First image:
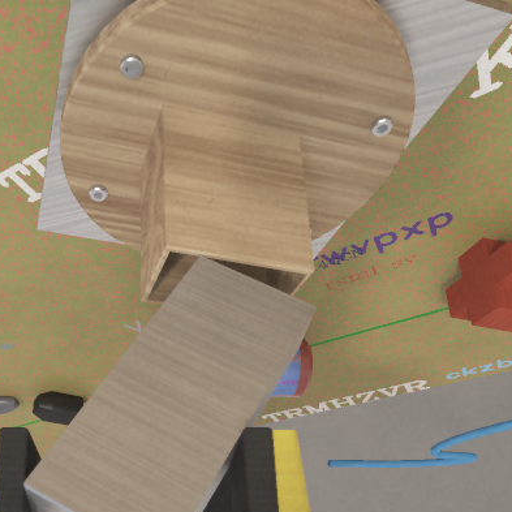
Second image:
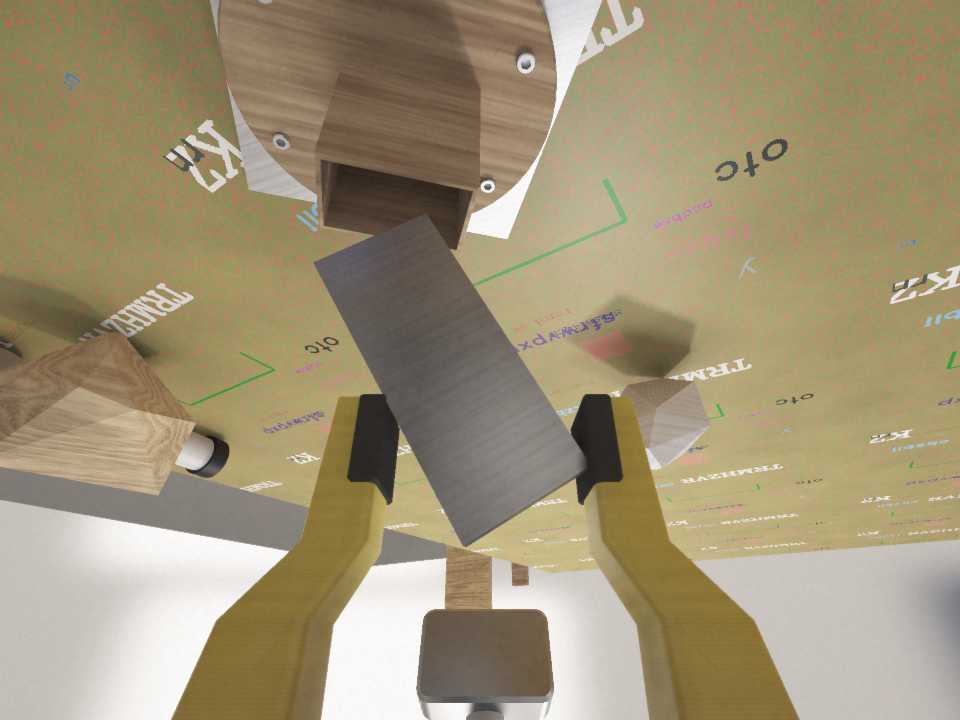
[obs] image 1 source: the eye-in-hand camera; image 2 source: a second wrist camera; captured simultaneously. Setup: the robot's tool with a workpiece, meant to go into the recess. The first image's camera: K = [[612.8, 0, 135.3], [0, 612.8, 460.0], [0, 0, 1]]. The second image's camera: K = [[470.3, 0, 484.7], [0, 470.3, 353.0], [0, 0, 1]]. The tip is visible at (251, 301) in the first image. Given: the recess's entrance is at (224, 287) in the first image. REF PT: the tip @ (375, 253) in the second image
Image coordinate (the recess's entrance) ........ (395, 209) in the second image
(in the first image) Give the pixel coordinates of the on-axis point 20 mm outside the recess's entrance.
(228, 362)
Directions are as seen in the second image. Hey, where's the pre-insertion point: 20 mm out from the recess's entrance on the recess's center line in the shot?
(385, 273)
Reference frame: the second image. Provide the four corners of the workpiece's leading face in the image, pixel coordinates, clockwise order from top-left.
(314, 261), (423, 214), (427, 246), (329, 290)
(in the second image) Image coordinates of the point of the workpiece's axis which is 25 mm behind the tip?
(424, 337)
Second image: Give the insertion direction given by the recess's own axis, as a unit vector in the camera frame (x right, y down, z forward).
[0.00, -0.85, 0.53]
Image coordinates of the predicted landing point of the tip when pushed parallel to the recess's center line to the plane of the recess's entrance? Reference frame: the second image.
(379, 229)
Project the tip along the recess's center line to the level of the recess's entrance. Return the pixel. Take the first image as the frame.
(249, 271)
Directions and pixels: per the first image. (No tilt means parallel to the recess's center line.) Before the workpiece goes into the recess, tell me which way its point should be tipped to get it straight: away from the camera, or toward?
Toward
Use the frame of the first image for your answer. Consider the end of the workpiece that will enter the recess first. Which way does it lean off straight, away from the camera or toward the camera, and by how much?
Away from the camera, 18°
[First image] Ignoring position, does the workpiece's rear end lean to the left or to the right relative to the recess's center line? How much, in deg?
28 deg left
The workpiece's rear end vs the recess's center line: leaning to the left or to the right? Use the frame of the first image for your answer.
Left
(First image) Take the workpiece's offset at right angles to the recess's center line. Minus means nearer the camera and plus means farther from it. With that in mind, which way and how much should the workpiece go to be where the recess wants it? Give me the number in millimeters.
+5.2 mm
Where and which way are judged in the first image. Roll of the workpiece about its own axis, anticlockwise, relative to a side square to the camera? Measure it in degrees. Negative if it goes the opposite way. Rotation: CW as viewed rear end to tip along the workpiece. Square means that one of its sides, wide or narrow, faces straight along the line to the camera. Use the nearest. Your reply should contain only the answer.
13
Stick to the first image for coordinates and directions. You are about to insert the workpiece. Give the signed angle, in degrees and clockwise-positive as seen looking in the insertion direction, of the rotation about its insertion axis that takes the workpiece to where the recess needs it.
+14°
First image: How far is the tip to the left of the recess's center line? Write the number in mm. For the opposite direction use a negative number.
-6.0
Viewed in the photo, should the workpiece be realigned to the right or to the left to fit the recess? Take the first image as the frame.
Left
